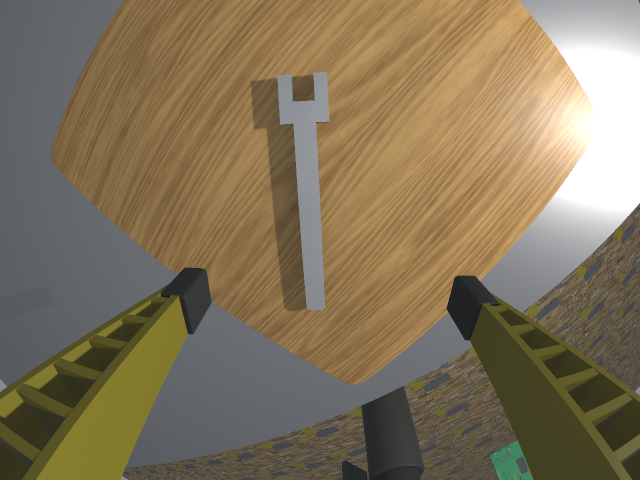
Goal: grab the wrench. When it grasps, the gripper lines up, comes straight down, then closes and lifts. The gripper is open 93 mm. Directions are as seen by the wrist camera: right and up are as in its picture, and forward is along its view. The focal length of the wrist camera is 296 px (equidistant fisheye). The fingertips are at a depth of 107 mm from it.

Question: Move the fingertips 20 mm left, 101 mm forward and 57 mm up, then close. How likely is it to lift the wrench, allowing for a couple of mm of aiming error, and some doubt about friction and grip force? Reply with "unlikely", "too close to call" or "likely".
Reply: too close to call

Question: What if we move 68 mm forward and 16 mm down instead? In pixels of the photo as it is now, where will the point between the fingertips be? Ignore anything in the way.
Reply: (327, 299)

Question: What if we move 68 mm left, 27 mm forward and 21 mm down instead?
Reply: (190, 321)
